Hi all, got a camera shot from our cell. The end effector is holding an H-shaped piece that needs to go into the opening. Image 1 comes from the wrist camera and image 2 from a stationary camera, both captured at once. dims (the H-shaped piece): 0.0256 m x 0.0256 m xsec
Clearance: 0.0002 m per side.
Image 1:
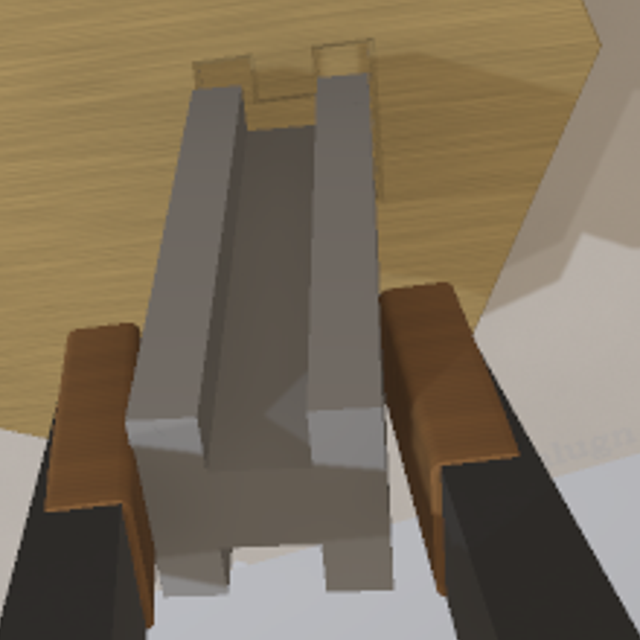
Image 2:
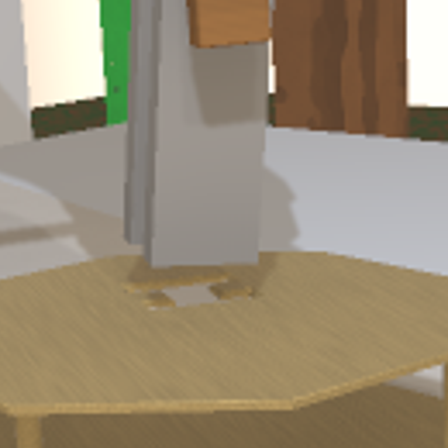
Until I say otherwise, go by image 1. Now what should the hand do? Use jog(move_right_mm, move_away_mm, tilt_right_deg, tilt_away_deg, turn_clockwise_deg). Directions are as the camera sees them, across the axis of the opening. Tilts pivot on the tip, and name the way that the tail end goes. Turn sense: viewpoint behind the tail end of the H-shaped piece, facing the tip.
jog(1.1, 0.3, 5, -4, 0)
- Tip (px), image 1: [287, 160]
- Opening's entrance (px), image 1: [291, 136]
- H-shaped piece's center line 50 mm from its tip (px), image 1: [274, 356]
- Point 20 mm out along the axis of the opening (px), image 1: [298, 188]
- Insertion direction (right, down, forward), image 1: [0.02, -0.55, 0.83]
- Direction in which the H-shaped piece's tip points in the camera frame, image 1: [0.10, -0.62, 0.78]
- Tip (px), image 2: [189, 249]
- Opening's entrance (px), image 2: [191, 290]
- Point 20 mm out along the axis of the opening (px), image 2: [186, 207]
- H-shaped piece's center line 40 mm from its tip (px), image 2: [197, 81]
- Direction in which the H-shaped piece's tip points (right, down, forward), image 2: [-0.07, 0.93, 0.35]
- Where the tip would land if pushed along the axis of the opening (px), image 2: [191, 291]
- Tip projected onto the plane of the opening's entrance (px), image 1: [284, 135]
